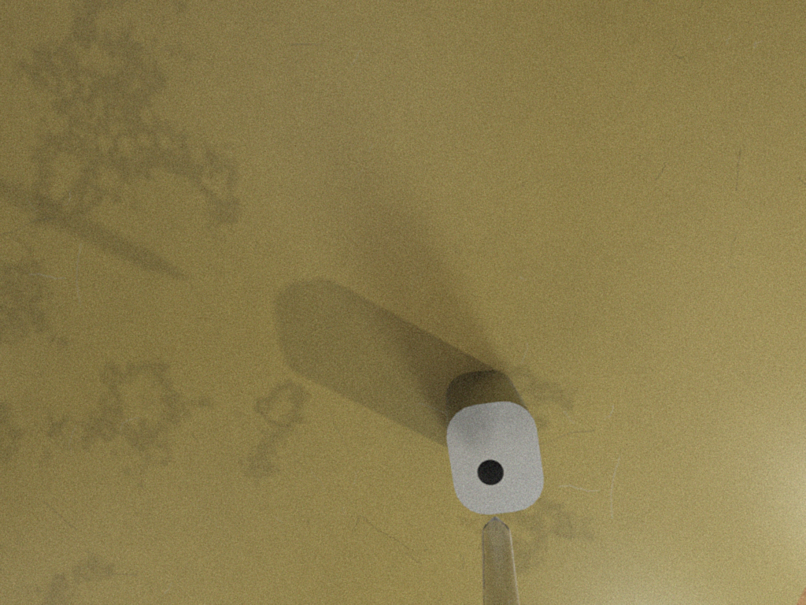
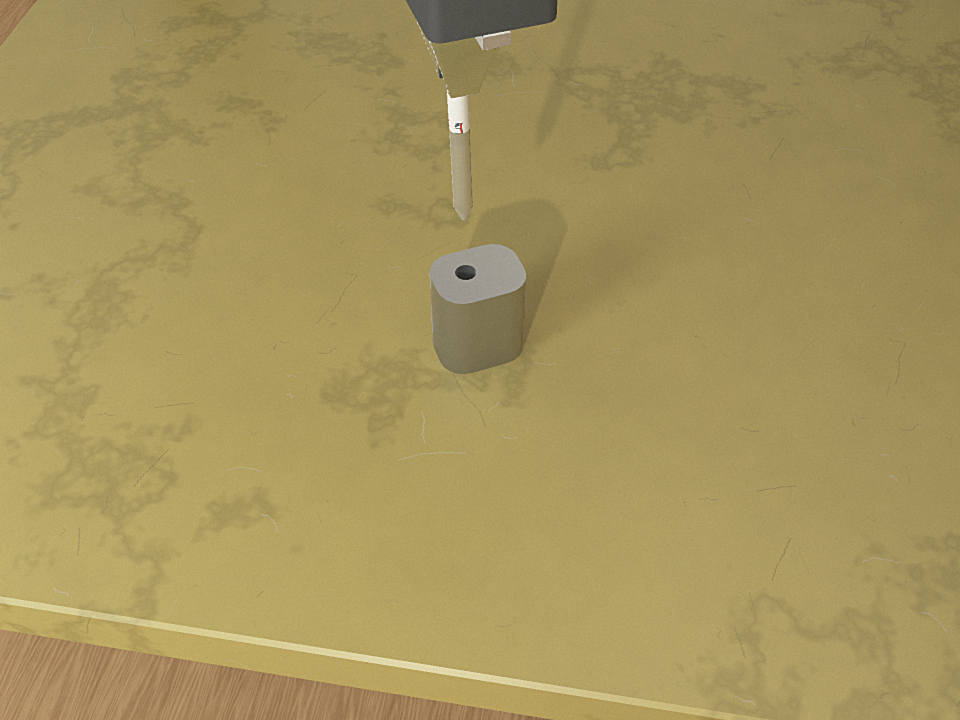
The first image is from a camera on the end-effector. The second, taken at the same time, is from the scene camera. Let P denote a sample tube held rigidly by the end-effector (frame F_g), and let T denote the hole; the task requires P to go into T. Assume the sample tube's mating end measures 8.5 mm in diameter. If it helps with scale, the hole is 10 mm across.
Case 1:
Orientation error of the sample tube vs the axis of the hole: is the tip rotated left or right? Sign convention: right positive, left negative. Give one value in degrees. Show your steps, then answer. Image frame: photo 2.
Tip at [463, 218]
50 mm back along its center line: [459, 122]
If it were straight, that would be at [462, 127]
The difference has a component of 3.5 px left
At about 2.43 px/mm, that's 3.5 / 2.43 = 1.4 mm
Its back end leans asin(1.4 / 50) = 2° that way, so its tip points right
So: 2

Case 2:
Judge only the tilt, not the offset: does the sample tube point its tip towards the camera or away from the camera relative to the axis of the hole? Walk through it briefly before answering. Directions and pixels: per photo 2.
If it were straight, the sample tube would be seen about 48° from end-on
It's seen about 52° from end-on
Its back end leans 52 - 48 = 4° away from the camera, so its tip points towards the camera
So: towards

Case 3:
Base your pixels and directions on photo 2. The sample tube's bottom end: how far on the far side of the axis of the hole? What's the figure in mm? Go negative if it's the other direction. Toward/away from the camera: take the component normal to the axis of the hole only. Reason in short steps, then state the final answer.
Photo 2: tip at [463, 218], hole at [465, 272]
Photo 1: tip at [495, 519], hole at [490, 472]
Let g be the gap along the axis, d the offset away from photo 2's camera, and s the offset to the right in photo 2
s ≈ -0.6 mm
In photo 2 it looks 23.8 mm out along the axis: 0.71 g + 0.7 d = 23.8
In photo 1 it looks -1.8 mm across the axis (right is positive): -0.92 d + 0.4 s = -1.8
Solving: g = 31.8 mm, d = 1.7 mm
So: 1.7

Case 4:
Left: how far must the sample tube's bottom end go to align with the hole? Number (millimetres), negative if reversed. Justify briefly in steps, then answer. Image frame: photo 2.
Tip at [463, 218], hole at [465, 272]
Gap along the axis ≈ 31.7 mm
Pushed straight in, it lands at [464, 270]
Its miss has a component of 1.4 px left
Scale that way ≈ 2.15 px/mm
Offset = 1.4 / 2.15 = 0.7 mm
So: -0.7
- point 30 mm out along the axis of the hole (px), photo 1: [500, 515]
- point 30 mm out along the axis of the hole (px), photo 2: [465, 224]
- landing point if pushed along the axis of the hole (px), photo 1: [485, 473]
